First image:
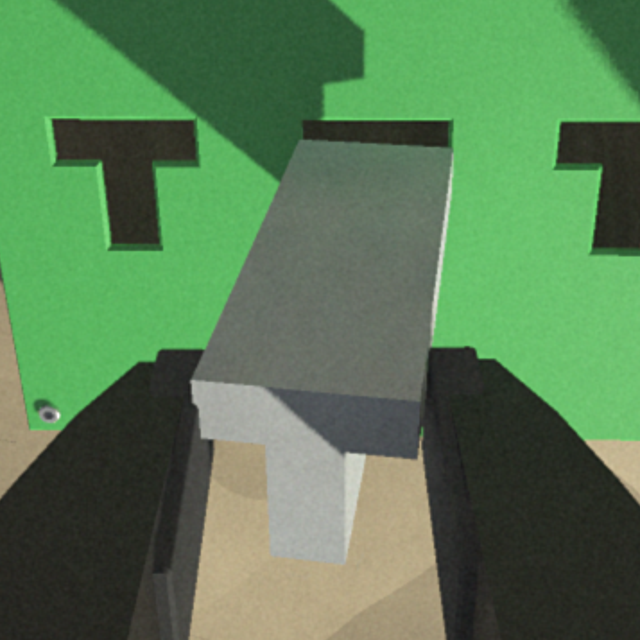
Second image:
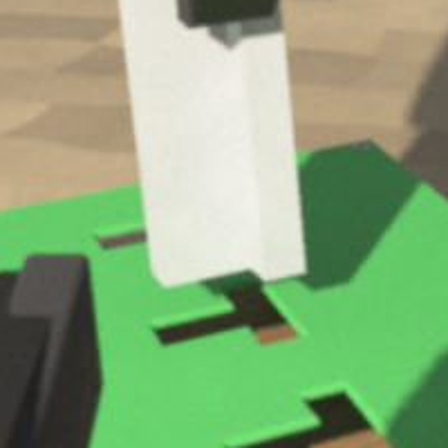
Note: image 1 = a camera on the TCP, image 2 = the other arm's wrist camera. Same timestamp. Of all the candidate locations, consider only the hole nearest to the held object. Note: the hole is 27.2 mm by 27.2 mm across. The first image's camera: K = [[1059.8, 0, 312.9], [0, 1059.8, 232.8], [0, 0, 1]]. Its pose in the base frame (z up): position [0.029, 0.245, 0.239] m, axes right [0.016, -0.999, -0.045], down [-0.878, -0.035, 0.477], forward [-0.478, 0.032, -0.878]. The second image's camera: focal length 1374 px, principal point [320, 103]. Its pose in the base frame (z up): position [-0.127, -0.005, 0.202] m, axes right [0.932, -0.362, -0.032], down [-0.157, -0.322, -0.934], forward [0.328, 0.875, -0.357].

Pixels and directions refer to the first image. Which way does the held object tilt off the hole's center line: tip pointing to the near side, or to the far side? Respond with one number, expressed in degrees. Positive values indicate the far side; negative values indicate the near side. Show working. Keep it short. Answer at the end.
Tip at [374, 212]
50 mm back along its center line: [332, 377]
If it were straight, that would be at [376, 378]
The difference has a component of 0.1 px to the near side
At about 5.87 px/mm, that's 0.1 / 5.87 = 0.0 mm
Its tail end leans asin(0.0 / 50) = 0° that way
So: 0
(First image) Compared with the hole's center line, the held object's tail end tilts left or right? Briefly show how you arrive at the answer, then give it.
Tip at [374, 212]
50 mm back along its center line: [332, 377]
If it were straight, that would be at [376, 378]
The difference has a component of 44.8 px left
At about 7.22 px/mm, that's 44.8 / 7.22 = 6.2 mm
Its tail end leans asin(6.2 / 50) = 7° that way, so its tip points right
So: left
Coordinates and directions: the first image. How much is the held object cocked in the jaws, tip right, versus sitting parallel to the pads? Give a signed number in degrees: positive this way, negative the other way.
+9
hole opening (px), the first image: [374, 187]
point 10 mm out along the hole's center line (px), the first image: [374, 212]
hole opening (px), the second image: [219, 318]
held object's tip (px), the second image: [221, 265]
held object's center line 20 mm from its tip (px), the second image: [211, 173]
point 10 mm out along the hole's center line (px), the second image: [217, 276]
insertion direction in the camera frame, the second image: [0.03, 0.93, 0.36]
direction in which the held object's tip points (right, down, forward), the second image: [0.08, 0.97, 0.25]
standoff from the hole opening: 12.2 mm
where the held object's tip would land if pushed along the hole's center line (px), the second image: [224, 317]
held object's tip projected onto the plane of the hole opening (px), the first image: [374, 183]
